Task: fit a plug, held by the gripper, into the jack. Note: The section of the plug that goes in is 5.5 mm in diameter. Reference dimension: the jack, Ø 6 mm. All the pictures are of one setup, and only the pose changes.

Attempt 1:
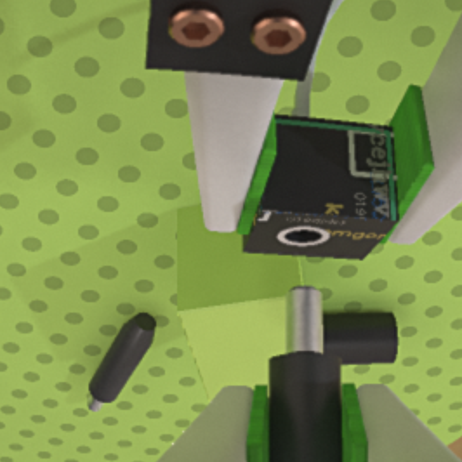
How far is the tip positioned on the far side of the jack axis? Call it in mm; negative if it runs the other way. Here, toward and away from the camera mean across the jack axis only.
-0.1
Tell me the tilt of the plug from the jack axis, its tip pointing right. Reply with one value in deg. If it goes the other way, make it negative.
0
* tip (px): (303, 289)
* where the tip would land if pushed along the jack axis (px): (302, 236)
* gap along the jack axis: 8.6 mm

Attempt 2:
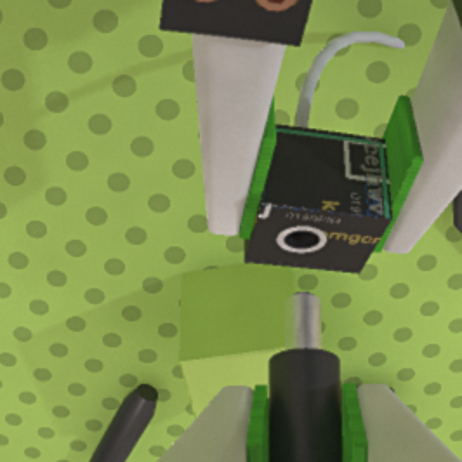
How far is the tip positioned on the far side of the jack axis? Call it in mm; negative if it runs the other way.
0.0
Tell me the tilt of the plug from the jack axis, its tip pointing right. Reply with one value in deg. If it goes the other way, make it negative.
0
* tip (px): (303, 297)
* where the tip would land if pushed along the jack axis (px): (301, 239)
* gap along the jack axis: 10.5 mm

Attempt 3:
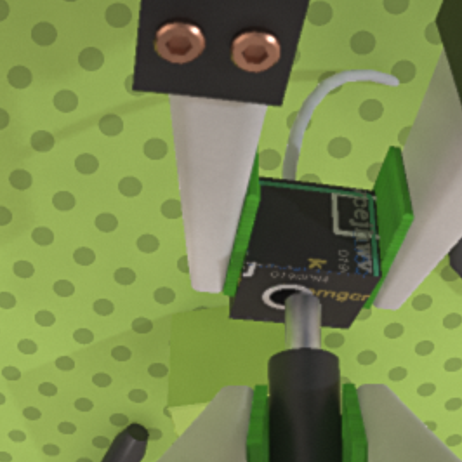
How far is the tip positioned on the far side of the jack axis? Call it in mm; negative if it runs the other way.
0.0
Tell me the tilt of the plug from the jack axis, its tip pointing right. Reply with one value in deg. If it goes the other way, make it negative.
0
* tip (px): (302, 297)
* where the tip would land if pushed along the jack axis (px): (302, 296)
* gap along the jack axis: 0.2 mm

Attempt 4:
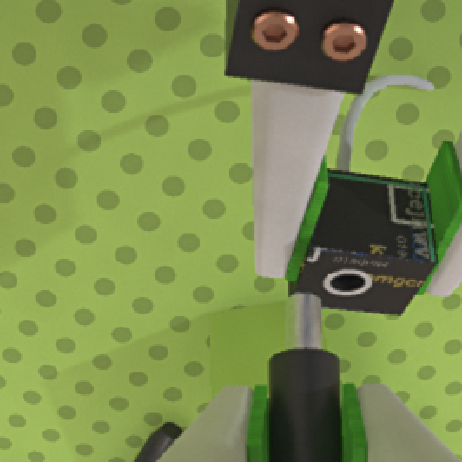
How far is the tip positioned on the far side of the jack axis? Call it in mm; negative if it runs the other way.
-5.0
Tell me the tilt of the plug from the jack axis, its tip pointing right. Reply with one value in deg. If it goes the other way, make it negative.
0
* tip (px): (303, 297)
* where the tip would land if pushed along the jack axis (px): (302, 268)
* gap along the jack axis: 5.3 mm

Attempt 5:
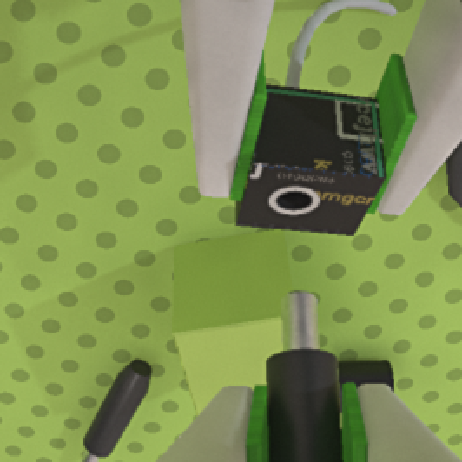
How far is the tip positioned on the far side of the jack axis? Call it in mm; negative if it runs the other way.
3.8
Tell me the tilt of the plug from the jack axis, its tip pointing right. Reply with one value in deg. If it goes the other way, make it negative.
-1
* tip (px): (298, 295)
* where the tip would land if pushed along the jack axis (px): (295, 213)
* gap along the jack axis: 15.0 mm

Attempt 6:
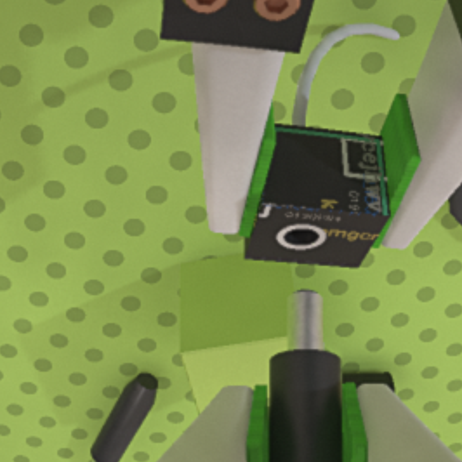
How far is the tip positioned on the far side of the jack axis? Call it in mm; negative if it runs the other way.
-3.0
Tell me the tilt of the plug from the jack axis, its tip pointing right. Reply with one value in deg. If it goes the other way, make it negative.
2
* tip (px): (304, 294)
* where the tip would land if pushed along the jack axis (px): (302, 227)
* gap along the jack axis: 12.0 mm

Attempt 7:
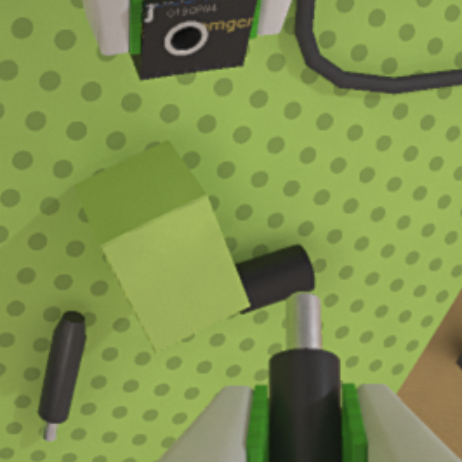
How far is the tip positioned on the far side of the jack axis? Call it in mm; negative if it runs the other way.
9.1
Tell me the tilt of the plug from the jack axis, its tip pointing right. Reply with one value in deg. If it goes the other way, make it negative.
20
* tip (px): (303, 297)
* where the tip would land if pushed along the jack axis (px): (201, 68)
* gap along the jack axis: 52.3 mm

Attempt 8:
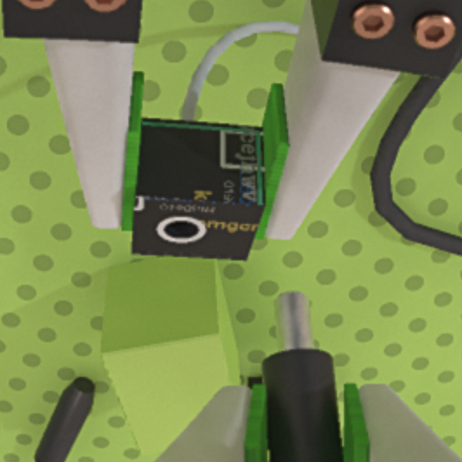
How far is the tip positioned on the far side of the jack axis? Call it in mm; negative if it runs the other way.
-2.5
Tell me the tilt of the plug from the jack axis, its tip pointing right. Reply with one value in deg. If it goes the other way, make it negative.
-3
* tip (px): (290, 296)
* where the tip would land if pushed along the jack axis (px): (287, 220)
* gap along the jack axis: 13.9 mm
